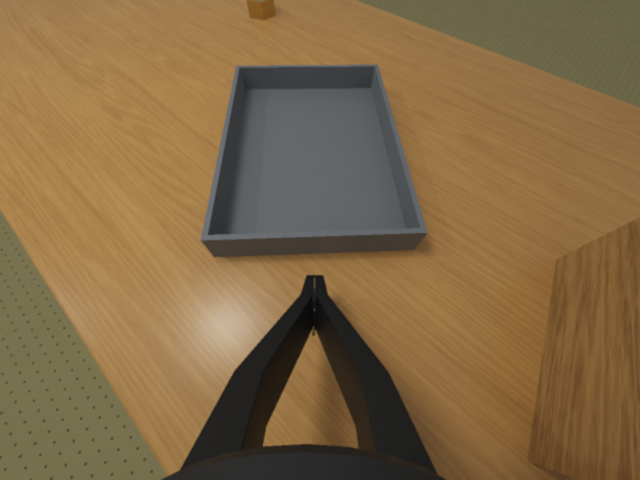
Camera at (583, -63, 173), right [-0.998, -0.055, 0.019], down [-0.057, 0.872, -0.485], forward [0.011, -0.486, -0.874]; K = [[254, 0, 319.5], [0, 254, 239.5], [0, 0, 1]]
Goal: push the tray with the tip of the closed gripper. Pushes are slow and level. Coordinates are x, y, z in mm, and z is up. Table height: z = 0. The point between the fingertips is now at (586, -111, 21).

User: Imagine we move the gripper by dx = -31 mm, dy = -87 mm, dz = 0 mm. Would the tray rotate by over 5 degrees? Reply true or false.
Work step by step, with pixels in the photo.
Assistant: The push goes from (314, 291) to (362, 184).
In the photo, it goes mostly up.
The center of mass is at (311, 148). Projected to the push's height, it's at (311, 135).
The push's line passes right of the center of mass.
Pushing up, right of the center of mass, turns it counterclockwise.
Answer: true

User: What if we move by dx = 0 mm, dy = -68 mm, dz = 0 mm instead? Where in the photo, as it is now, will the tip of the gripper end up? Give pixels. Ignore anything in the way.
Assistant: (320, 201)

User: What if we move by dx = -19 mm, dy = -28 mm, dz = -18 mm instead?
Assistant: (343, 262)

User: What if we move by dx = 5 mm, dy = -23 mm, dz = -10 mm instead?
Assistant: (309, 263)
